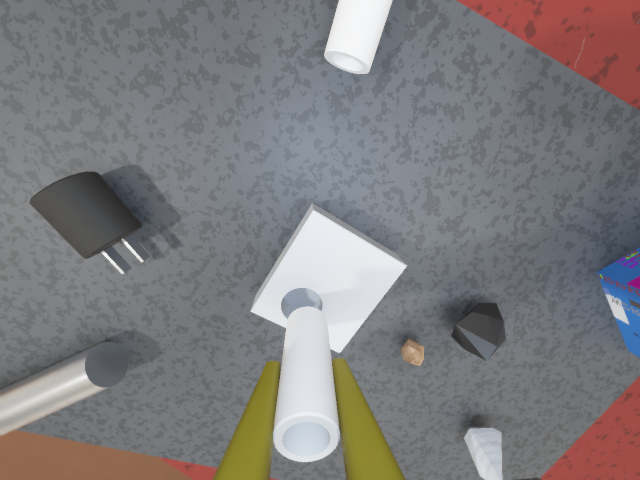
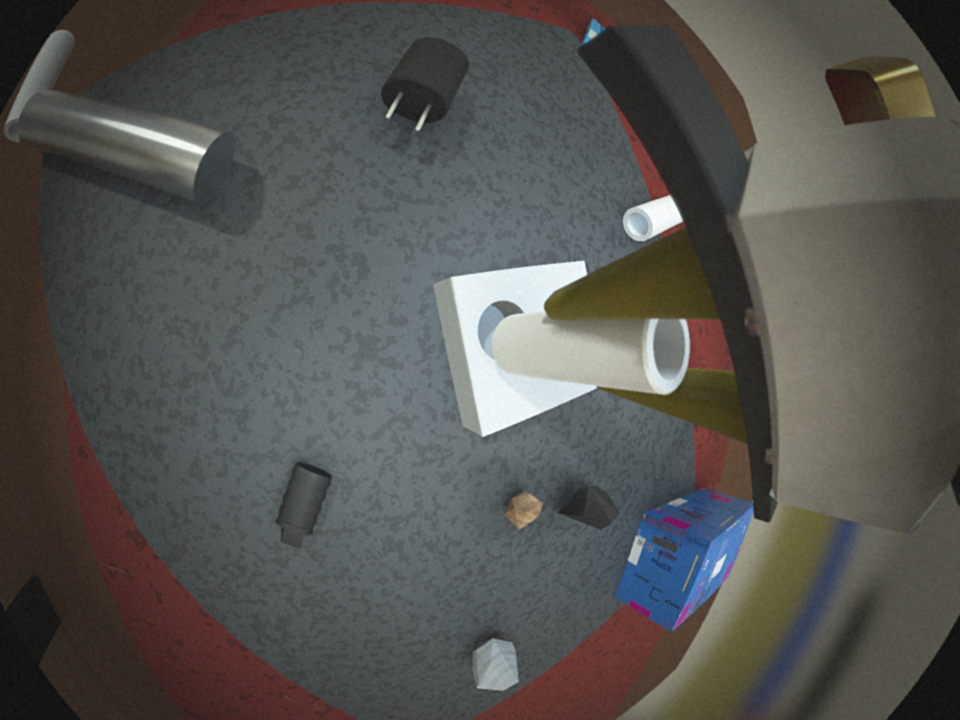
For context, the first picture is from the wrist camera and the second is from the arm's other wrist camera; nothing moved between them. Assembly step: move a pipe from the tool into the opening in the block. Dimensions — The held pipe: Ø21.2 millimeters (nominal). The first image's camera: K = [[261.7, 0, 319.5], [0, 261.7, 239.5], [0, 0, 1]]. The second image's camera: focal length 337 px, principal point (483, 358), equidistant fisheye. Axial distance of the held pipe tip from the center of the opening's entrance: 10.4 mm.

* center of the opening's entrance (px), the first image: (301, 306)
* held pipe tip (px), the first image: (307, 324)
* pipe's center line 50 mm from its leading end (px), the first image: (306, 413)
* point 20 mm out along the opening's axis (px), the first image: (301, 329)
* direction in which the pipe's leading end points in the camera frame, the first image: [-0.04, -0.30, 0.95]
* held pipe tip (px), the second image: (518, 345)
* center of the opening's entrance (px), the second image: (504, 331)
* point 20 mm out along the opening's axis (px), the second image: (537, 330)
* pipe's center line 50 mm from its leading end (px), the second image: (638, 345)
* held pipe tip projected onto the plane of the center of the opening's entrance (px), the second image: (502, 344)
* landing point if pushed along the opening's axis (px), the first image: (306, 312)
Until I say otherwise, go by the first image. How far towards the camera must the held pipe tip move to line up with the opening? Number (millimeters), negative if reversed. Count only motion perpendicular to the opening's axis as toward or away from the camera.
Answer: +4.2
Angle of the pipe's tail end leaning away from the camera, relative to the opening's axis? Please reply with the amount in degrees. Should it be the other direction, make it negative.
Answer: -1.2
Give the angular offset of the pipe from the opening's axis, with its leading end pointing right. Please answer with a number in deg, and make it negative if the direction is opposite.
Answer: +1.0
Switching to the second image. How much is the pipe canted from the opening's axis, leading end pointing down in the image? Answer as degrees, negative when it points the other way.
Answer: +1.6
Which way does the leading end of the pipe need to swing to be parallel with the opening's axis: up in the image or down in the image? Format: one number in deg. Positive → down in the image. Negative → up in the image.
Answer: -1.6
